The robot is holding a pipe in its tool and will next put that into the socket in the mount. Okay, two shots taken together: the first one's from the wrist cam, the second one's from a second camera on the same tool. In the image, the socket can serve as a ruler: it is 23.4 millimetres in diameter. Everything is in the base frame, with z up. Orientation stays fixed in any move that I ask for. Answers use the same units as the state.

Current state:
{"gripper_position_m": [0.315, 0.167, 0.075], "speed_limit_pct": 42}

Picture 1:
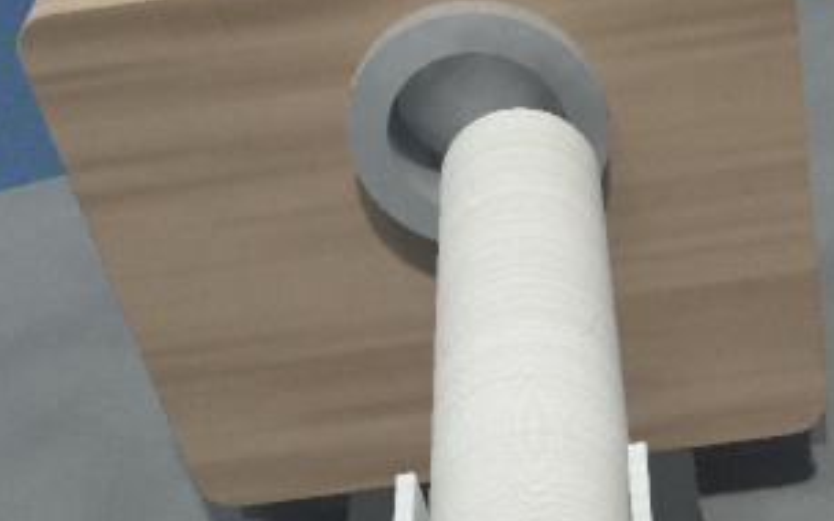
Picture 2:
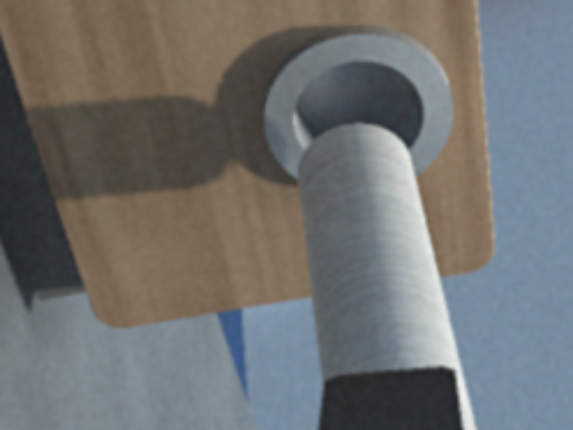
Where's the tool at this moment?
[0.315, 0.167, 0.075]
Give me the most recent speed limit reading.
42%
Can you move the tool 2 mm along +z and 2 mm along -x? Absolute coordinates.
[0.313, 0.167, 0.077]
